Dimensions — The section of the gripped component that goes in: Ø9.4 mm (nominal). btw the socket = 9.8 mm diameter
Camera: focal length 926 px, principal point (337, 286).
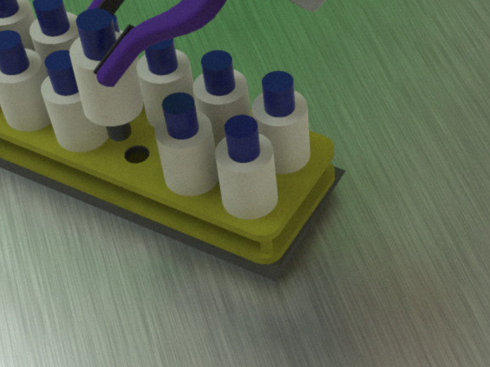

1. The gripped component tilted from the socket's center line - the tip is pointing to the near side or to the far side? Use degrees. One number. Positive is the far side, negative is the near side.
1
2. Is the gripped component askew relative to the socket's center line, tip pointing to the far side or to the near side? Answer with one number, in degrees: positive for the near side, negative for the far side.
-1
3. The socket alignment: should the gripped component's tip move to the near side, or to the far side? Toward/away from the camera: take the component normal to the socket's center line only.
far side
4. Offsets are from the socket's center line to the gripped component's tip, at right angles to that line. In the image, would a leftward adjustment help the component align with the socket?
No
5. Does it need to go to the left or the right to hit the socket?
right
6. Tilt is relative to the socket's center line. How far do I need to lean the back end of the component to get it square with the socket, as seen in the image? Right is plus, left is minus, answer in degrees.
-2°
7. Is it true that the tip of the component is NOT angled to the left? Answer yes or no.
no
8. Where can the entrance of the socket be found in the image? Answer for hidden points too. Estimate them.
(136, 154)
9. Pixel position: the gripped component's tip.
(119, 133)
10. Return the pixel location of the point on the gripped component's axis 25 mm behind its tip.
(109, 85)
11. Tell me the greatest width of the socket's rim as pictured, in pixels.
23 px
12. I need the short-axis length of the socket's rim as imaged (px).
16 px
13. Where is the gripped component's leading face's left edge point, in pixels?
(108, 135)
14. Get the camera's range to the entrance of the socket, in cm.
41.0 cm
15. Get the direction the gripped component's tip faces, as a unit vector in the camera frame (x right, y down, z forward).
[-0.03, 0.59, 0.81]
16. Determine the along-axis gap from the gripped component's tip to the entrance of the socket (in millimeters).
23.2 mm
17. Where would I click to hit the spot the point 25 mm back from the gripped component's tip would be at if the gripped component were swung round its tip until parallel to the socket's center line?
(106, 85)
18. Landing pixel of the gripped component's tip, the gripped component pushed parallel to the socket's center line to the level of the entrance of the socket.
(130, 173)
